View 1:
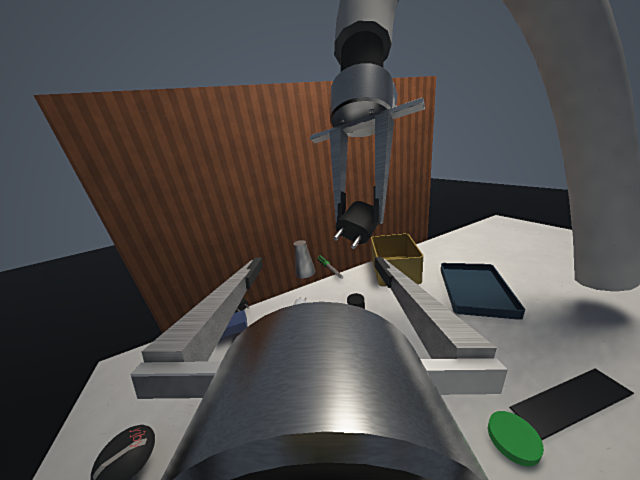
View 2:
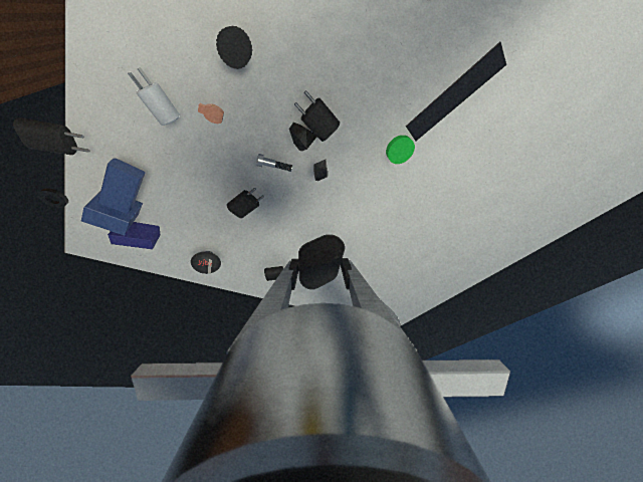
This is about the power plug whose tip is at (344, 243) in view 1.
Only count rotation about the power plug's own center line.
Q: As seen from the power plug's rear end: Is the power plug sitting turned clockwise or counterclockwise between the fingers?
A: counterclockwise
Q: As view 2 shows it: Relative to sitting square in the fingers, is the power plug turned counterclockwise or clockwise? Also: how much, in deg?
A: counterclockwise, 30°
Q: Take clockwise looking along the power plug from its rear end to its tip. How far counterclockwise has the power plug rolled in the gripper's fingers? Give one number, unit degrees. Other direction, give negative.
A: 30
